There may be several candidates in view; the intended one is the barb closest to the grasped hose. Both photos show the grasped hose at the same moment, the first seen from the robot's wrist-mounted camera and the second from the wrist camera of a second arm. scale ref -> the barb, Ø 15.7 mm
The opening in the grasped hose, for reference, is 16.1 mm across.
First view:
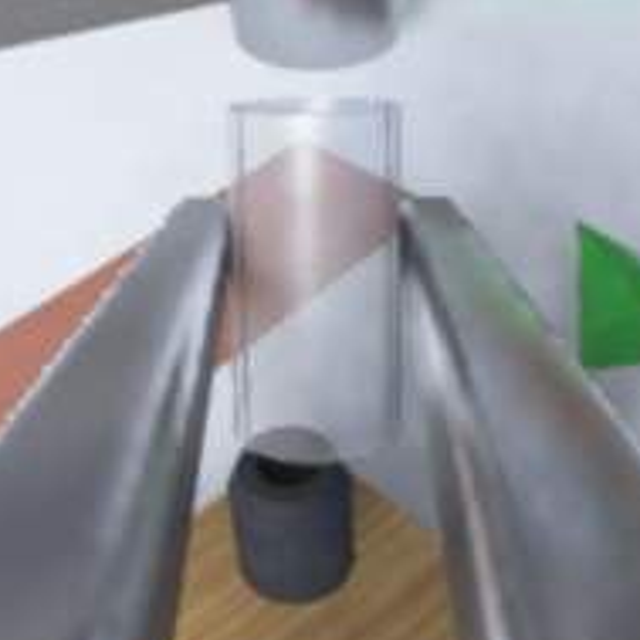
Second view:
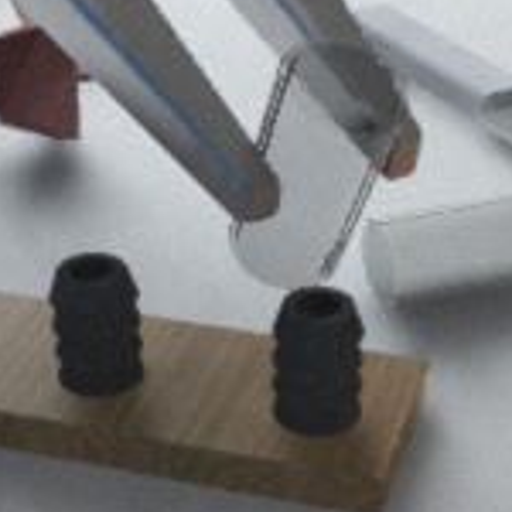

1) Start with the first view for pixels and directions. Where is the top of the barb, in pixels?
(287, 463)
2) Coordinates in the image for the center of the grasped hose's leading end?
(317, 431)
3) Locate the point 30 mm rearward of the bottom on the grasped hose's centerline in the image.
(314, 169)
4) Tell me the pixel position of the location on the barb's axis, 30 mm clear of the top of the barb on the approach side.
(272, 285)
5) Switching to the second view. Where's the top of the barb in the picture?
(318, 304)
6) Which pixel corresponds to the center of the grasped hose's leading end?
(285, 242)
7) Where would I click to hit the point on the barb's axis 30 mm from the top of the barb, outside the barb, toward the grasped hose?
(321, 134)
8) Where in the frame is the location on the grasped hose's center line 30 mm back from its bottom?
(331, 120)
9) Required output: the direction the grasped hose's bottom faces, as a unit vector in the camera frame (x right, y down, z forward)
[-0.23, 0.46, 0.86]
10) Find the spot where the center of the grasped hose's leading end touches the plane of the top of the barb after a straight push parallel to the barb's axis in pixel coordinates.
(285, 300)
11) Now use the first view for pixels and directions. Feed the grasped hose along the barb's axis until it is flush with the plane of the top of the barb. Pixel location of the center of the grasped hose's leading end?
(321, 488)
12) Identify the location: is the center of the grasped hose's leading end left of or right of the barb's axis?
right
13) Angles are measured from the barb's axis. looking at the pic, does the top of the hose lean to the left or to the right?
right
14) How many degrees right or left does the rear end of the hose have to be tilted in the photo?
3° left.
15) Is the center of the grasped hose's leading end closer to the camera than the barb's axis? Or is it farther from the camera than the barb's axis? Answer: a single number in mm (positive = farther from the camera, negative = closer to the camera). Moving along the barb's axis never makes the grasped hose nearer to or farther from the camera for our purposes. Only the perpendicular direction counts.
-4.2
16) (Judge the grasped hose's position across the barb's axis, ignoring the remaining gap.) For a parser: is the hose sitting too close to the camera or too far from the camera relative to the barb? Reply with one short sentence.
It is too close to the camera.
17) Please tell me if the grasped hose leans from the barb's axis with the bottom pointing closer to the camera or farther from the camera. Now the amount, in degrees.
closer, 28°
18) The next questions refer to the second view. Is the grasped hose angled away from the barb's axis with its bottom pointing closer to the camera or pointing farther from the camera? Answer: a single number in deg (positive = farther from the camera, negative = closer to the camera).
25
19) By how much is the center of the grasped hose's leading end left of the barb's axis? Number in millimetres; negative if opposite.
5.5
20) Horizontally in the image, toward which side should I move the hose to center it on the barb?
The right.
